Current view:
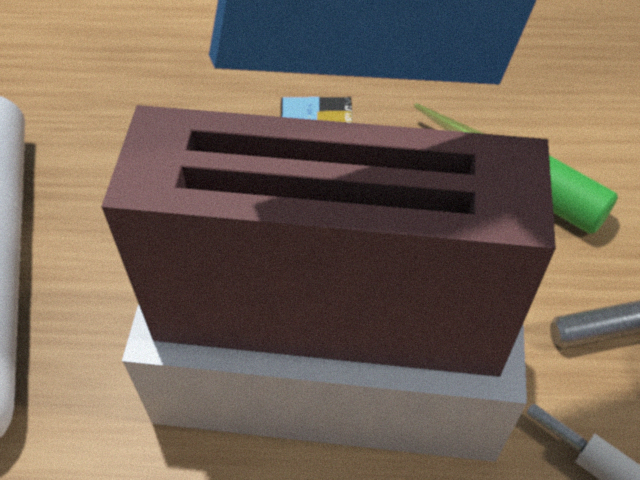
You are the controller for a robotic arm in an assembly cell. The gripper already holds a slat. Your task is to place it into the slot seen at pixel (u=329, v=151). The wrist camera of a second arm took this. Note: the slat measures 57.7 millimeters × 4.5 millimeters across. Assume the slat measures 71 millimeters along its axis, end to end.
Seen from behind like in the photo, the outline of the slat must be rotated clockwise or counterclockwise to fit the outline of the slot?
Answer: clockwise

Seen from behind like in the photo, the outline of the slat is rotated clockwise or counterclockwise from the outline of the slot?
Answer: counterclockwise

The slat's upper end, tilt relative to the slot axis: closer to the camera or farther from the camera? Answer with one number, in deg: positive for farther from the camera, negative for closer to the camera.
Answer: +16

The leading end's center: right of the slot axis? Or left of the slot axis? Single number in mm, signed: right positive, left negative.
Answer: +6.1

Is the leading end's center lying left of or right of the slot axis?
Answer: right

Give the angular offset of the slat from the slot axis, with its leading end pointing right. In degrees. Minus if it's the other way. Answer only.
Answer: -13

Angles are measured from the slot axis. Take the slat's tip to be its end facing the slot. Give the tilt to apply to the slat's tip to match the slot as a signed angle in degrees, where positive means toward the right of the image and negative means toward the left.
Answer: +13°

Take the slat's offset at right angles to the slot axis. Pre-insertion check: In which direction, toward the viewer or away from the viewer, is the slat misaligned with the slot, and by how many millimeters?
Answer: Away from the viewer, 1.6 mm

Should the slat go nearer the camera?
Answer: Yes
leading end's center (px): x=364, y=71
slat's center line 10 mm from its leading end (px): x=379, y=21
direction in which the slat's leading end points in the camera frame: [-0.24, 0.75, 0.62]

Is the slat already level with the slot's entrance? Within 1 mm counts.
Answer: no
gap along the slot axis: 20.5 mm
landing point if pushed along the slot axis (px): x=359, y=146
